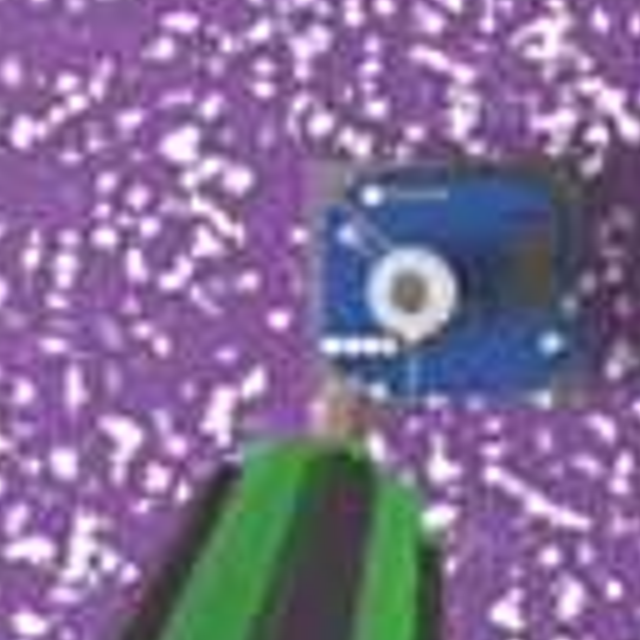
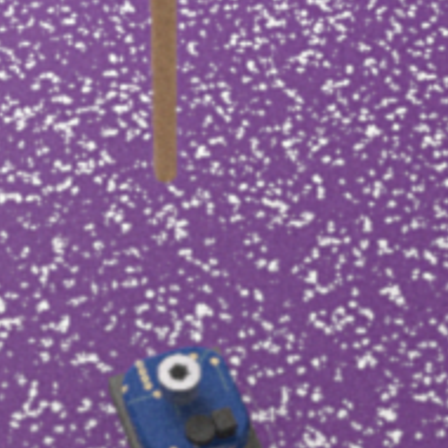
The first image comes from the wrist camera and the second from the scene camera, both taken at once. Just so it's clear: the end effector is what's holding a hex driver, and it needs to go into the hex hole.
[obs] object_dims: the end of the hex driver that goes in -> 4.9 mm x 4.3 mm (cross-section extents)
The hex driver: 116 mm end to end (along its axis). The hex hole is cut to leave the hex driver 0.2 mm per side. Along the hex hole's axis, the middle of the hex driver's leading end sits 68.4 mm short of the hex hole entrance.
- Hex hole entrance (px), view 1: (411, 292)
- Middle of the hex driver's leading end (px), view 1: (349, 401)
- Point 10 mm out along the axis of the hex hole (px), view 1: (410, 302)
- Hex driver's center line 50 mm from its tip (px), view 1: (311, 533)
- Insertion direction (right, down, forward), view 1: [0.00, 0.03, 1.00]
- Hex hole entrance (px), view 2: (179, 372)
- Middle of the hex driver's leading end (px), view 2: (165, 175)
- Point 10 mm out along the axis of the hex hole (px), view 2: (179, 348)
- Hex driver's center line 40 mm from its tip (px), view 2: (163, 35)
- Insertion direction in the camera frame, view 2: [0.03, 0.62, 0.78]
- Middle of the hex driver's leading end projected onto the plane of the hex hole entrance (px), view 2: (167, 360)
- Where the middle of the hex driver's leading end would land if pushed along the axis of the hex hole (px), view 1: (376, 306)

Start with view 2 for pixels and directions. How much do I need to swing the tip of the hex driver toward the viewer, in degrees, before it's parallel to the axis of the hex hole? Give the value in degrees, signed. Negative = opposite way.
0

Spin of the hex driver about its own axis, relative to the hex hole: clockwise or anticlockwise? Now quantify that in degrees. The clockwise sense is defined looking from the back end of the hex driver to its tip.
Hard to tell from this view: probably between 29° clockwise and 4° anticlockwise. A closer look or another angle would help.

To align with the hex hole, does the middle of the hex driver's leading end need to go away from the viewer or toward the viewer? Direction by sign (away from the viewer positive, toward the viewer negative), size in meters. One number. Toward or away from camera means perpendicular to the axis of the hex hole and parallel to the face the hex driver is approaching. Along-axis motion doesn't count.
-0.003

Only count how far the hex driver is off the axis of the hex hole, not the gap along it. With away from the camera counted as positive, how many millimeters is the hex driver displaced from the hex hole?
3 mm

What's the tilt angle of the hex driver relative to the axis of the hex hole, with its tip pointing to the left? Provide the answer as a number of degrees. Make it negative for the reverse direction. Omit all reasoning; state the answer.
0

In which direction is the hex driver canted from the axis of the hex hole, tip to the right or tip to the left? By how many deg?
0°

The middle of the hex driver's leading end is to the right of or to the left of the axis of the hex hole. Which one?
Left

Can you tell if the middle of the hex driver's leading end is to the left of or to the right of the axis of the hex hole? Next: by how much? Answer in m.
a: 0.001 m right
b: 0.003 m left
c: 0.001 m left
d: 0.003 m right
b
